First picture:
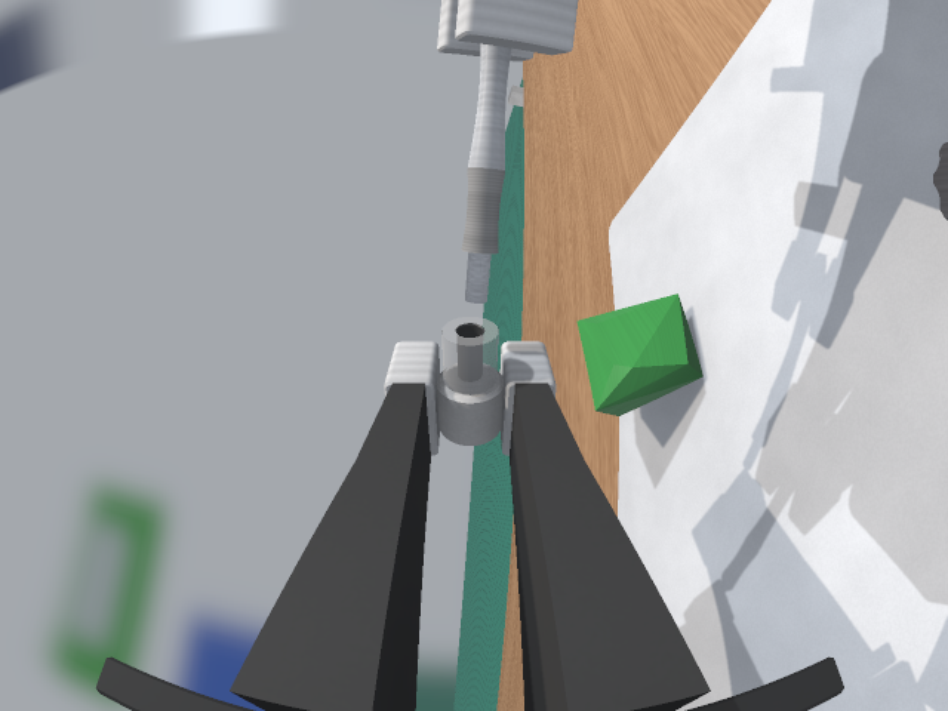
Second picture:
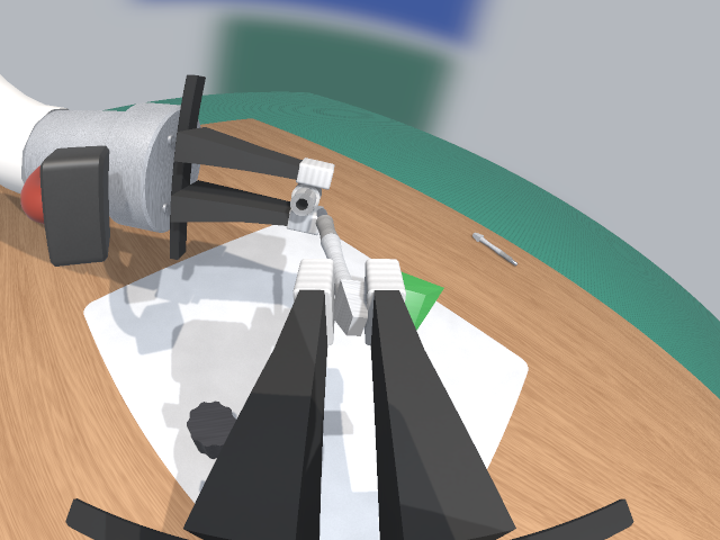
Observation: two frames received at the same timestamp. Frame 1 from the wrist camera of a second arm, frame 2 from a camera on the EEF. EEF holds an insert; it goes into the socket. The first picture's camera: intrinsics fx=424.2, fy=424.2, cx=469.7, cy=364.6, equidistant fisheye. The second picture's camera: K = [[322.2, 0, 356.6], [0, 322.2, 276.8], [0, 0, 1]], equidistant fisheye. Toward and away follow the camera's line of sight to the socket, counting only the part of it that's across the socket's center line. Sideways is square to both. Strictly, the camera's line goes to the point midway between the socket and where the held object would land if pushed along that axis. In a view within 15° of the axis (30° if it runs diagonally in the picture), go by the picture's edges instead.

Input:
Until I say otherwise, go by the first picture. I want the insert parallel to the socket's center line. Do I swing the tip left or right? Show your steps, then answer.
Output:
Tip at (475, 300)
30 mm back along its center line: (488, 149)
If it were straight, that would be at (476, 148)
The difference has a component of 12.1 px right
At about 5.54 px/mm, that's 12.1 / 5.54 = 2.2 mm
Its tail end leans asin(2.2 / 30) = 4° that way, so its tip points left
So: right

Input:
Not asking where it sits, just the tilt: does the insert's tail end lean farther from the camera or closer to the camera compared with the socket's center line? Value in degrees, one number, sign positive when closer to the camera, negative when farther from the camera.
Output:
-13

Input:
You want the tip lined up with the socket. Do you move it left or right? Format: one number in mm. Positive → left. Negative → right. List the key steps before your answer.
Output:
Tip at (475, 300), socket at (470, 330)
Gap along the axis ≈ 1.5 mm
Pushed straight in, it lands at (475, 307)
Its miss has a component of 5.6 px right
Scale that way ≈ 5.21 px/mm
Offset = 5.6 / 5.21 = 1.1 mm
So: 1.1

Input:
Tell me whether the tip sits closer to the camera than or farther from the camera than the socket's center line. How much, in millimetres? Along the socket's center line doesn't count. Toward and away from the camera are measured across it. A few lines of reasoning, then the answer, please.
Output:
The first picture: tip at (475, 300), socket at (470, 330)
The second picture: tip at (321, 212), socket at (301, 204)
Let g be the gap along the axis, d the offset away from the first picture's camera, and s the offset to the right in the first picture
s ≈ 1.1 mm
In the first picture it looks 5.9 mm out along the axis: 0.86 g + 0.51 d = 5.9
In the second picture it looks 9.1 mm across the axis (right is positive): 0.97 d + 0.25 s = 9.1
Solving: g = 1.5 mm, d = 9.1 mm
So: 9.1 mm farther

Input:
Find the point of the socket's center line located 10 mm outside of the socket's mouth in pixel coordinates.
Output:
(470, 280)

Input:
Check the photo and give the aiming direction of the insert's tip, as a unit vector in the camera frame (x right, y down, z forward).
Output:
[-0.07, 0.92, 0.37]

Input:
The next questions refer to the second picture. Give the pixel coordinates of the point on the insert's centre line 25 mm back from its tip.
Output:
(330, 240)

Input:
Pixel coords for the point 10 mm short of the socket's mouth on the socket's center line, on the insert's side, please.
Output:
(298, 211)

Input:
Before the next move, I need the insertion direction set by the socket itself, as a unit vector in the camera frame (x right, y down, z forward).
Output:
[-0.02, -0.48, 0.88]

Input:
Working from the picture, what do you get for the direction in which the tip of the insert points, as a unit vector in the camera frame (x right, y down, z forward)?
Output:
[-0.22, -0.58, 0.79]

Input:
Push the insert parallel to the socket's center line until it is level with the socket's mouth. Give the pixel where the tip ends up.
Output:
(321, 211)

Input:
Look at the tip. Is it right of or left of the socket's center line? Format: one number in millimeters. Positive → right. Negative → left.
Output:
9.2

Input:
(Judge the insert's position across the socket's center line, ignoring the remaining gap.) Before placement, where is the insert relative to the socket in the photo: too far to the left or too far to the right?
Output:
It's too far to the right.

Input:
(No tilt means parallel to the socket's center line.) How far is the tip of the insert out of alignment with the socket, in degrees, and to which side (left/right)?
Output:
14 degrees, left

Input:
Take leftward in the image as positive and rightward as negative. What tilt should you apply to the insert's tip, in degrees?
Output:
-14°
